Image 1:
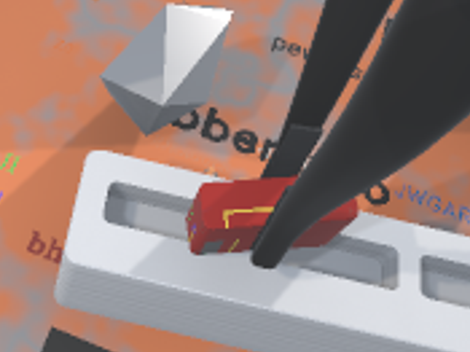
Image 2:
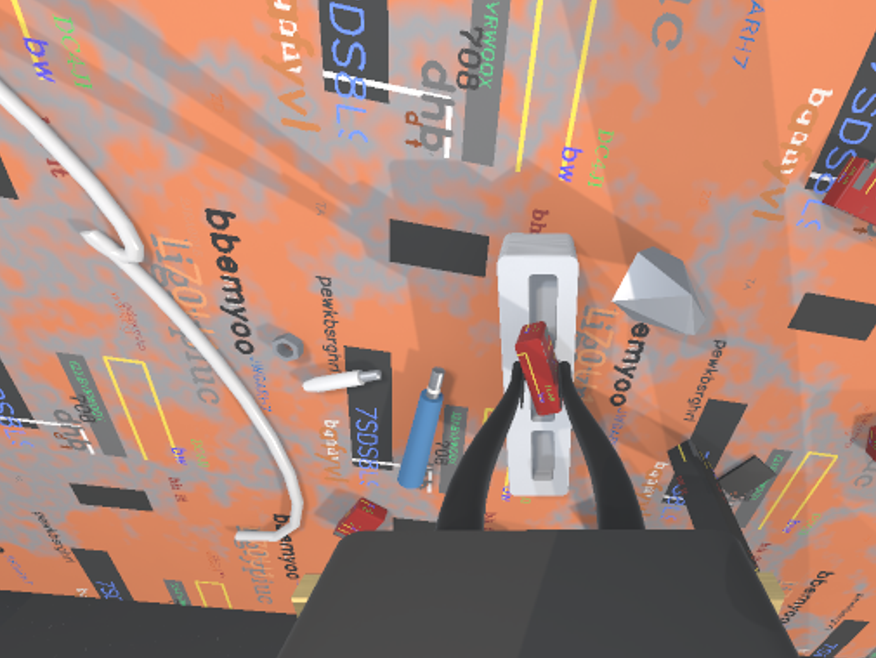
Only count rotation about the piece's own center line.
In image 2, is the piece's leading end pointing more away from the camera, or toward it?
Away
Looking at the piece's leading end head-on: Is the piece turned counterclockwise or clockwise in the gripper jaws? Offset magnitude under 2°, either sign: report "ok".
Clockwise
